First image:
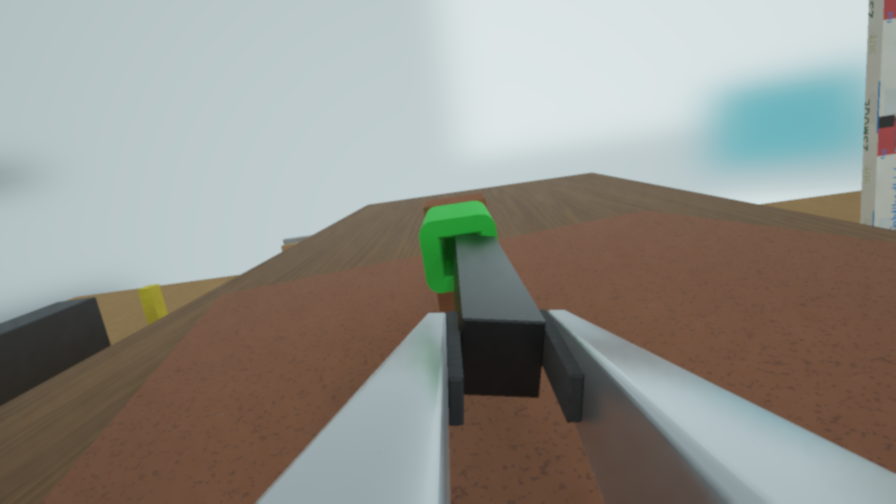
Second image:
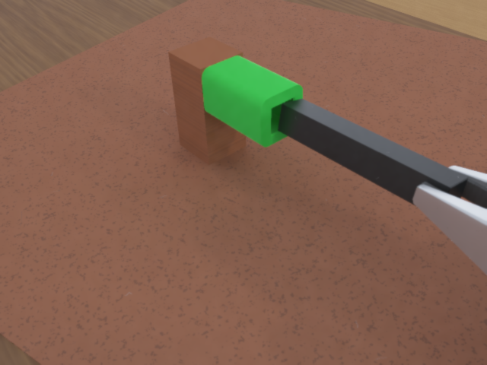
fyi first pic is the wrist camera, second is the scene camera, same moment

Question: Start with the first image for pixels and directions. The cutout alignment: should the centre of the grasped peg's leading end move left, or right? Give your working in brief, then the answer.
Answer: Leading end at (473, 254), cutout at (462, 255)
Gap along the axis ≈ 0.3 mm
Pushed straight in, it lands at (473, 254)
Its miss has a component of 11.1 px right
Scale that way ≈ 2.5 px/mm
Offset = 11.1 / 2.5 = 4.4 mm
Answer: Left
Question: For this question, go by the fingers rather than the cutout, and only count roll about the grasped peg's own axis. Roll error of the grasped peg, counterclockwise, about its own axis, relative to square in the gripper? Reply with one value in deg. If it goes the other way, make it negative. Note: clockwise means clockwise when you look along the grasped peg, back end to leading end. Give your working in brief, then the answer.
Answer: Across its leading end, its midline runs from (455, 253) to (492, 255)
Square in the fingers, that would run from (455, 254) to (492, 253)
So it's rolled about 4° clockwise
Answer: -4
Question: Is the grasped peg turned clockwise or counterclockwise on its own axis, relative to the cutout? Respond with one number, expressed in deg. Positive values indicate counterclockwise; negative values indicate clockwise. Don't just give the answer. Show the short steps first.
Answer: Across its leading end, its midline runs from (455, 253) to (492, 255)
Matched to the cutout, that would run from (455, 256) to (492, 251)
So it's rolled about 11° clockwise
Answer: -11
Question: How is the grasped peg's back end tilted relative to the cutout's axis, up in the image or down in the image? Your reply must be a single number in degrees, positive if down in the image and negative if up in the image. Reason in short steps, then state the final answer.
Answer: Leading end at (473, 254)
50 mm back along its center line: (482, 288)
If it were straight, that would be at (482, 291)
The difference has a component of 2.8 px up in the image
At about 3.28 px/mm, that's 2.8 / 3.28 = 0.9 mm
Its back end leans asin(0.9 / 50) = 1° that way, so its leading end points down in the image
Answer: -1
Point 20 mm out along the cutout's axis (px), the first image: (464, 267)
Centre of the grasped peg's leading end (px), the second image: (289, 114)
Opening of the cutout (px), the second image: (283, 116)
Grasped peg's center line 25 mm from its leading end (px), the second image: (324, 132)
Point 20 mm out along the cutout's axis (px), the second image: (310, 131)
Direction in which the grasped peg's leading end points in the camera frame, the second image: [-0.66, -0.44, 0.61]
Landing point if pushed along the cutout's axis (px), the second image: (289, 114)
